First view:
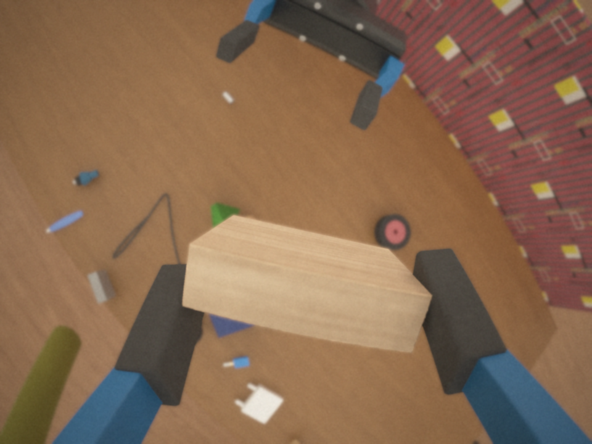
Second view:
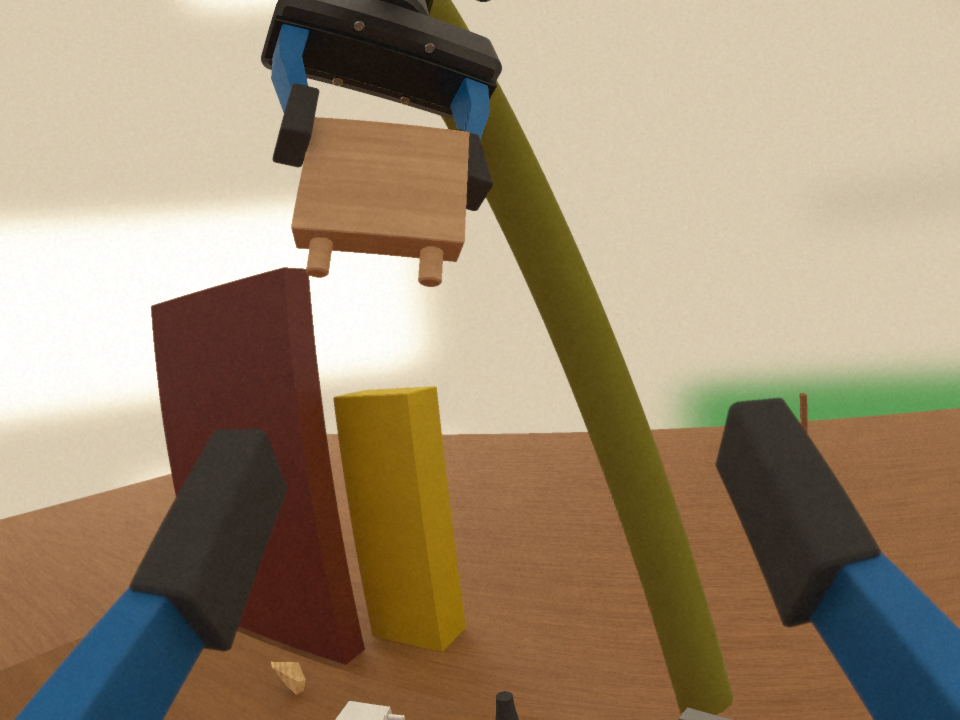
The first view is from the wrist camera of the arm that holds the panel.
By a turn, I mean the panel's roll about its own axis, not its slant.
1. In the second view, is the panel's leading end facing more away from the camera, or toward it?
Toward
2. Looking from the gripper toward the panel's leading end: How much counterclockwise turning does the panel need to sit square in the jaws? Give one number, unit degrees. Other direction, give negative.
16
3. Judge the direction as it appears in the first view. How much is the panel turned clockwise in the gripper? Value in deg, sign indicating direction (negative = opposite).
16
